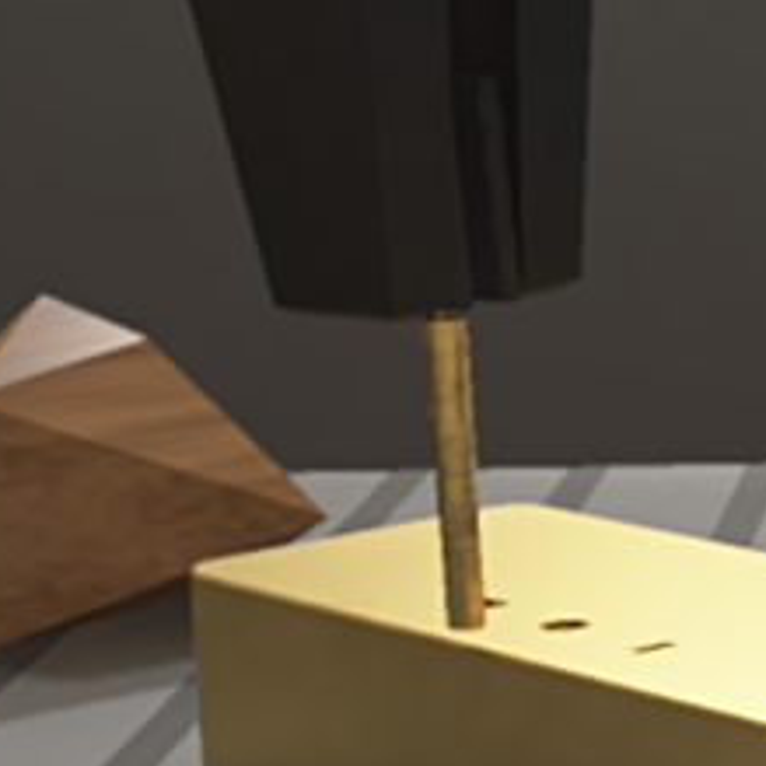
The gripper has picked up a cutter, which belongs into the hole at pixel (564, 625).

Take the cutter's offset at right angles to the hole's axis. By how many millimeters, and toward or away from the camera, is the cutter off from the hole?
4.5 mm toward the camera.

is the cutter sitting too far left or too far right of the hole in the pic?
too far left

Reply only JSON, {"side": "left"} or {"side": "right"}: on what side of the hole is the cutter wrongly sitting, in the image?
{"side": "left"}

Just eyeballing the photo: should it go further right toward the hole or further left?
It should go further right.
